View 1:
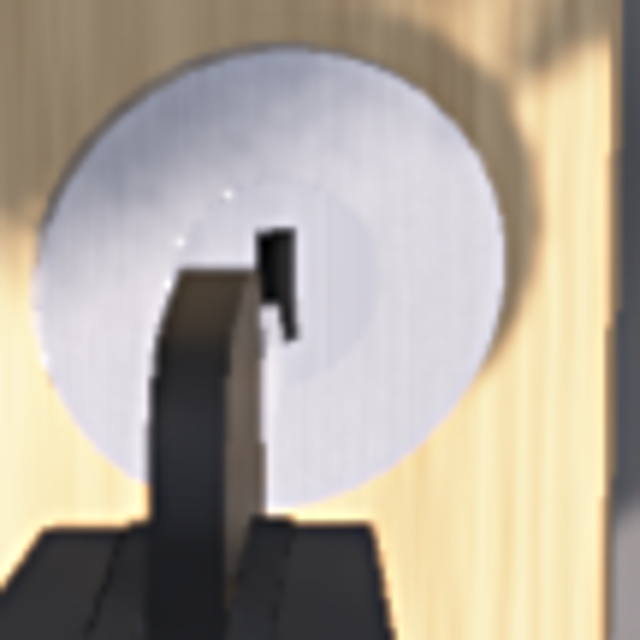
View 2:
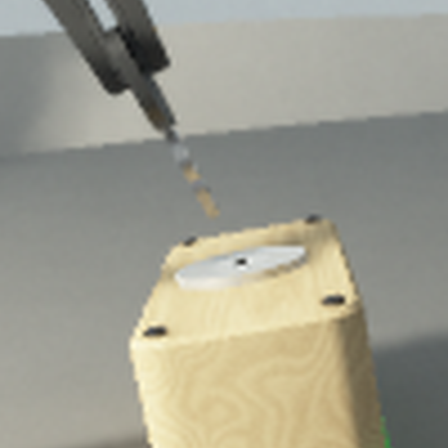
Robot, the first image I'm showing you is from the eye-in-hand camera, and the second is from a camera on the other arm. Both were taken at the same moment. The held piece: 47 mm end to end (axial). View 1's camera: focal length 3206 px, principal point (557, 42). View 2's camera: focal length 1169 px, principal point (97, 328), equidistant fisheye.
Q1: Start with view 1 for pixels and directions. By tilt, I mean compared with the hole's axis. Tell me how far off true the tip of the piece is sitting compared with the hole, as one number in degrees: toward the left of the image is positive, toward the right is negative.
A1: -17°

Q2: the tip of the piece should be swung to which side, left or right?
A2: left

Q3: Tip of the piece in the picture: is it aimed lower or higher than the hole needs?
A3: lower

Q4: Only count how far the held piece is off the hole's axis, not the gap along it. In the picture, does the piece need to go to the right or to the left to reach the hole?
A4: It needs to go to the right.

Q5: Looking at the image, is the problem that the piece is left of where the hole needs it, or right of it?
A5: It's left of it.
